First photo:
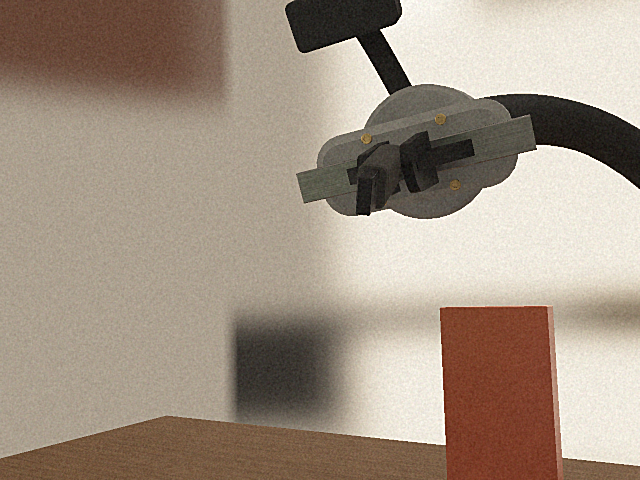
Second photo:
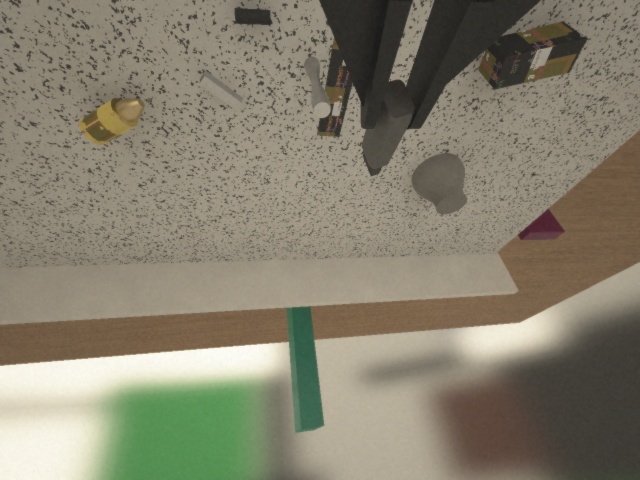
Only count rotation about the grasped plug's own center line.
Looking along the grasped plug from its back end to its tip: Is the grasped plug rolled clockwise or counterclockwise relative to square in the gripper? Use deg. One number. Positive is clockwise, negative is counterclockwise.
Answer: -19.7

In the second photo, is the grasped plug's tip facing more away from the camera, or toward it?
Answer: away
